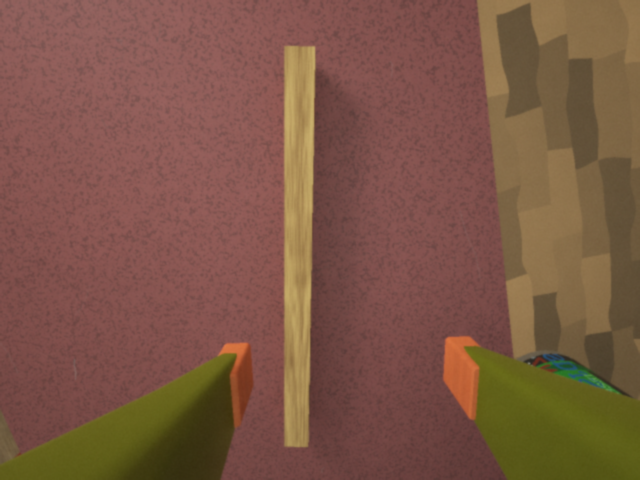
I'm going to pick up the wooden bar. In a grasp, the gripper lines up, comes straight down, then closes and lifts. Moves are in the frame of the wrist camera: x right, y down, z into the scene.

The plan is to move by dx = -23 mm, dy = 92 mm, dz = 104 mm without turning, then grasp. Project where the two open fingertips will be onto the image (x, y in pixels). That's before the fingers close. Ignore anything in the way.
[255, 425] and [351, 422]

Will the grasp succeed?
Yes.
